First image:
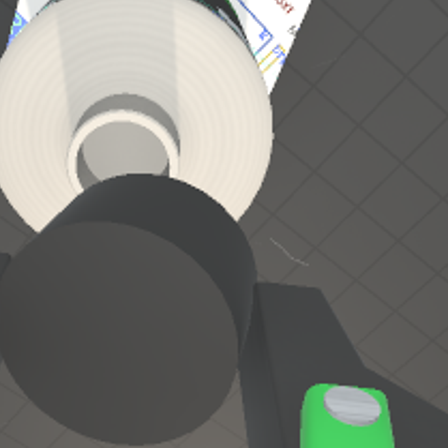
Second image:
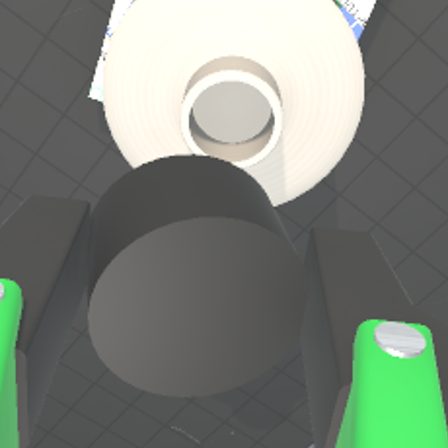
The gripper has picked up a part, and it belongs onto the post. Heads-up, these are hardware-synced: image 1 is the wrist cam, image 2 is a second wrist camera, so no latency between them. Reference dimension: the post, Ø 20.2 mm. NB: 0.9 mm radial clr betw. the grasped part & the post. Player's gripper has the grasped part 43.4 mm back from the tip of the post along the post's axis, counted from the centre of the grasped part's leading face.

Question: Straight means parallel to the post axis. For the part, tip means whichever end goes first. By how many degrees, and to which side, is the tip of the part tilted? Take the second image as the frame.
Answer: 12.5° to the left
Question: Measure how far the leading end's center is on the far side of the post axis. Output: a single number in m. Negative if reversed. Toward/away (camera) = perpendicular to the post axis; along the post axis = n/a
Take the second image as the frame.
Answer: 0.0021
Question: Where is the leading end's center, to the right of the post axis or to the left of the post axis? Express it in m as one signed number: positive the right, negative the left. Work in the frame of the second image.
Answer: -0.0060
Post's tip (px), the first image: (122, 167)
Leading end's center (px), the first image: (149, 276)
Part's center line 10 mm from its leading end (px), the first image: (127, 313)
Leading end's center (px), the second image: (182, 241)
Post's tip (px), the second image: (231, 122)
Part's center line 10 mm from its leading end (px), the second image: (193, 283)
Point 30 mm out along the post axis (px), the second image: (228, 189)
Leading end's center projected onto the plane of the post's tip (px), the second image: (199, 130)
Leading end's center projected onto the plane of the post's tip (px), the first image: (157, 159)
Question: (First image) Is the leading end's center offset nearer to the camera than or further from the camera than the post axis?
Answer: Nearer
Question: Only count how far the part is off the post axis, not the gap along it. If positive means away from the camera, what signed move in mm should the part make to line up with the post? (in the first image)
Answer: +2.3 mm
